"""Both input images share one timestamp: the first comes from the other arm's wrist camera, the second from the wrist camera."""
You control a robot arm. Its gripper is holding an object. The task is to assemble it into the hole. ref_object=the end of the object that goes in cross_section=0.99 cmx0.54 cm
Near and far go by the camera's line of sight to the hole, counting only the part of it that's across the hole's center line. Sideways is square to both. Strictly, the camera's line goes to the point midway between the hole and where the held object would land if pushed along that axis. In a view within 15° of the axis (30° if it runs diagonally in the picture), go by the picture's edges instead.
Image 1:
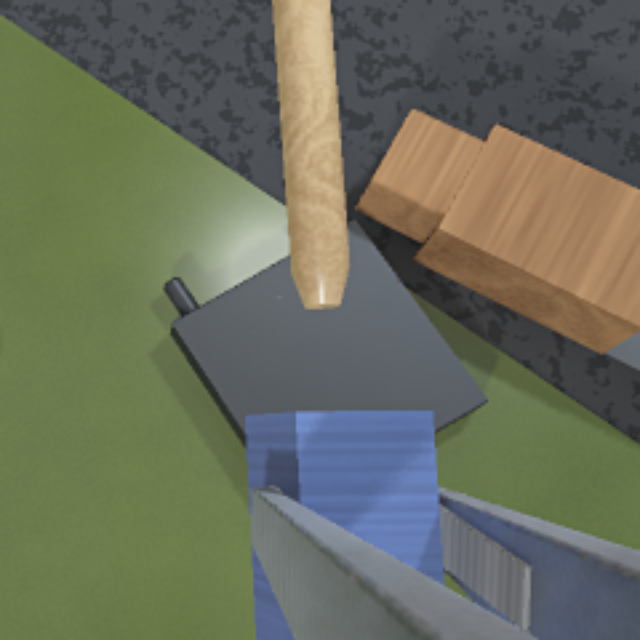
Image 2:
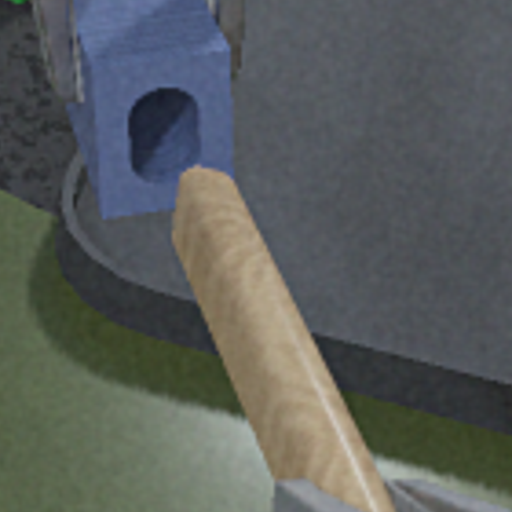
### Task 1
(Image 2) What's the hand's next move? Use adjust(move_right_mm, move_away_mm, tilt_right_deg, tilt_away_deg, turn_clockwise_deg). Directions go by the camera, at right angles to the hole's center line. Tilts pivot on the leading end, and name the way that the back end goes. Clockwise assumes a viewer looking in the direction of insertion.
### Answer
adjust(-0.5, 0.0, -1, 0, -9)
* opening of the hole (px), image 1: (332, 413)
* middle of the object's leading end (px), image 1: (322, 306)
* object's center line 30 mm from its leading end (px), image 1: (303, 36)
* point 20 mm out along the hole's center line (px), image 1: (322, 227)
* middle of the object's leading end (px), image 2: (193, 192)
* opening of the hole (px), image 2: (164, 136)
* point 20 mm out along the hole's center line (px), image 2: (208, 243)
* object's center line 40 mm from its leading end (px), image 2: (314, 453)
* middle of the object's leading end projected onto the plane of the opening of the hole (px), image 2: (169, 134)
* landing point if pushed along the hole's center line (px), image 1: (328, 413)
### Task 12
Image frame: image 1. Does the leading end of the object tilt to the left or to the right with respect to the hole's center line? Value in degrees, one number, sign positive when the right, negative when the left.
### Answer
+0.8
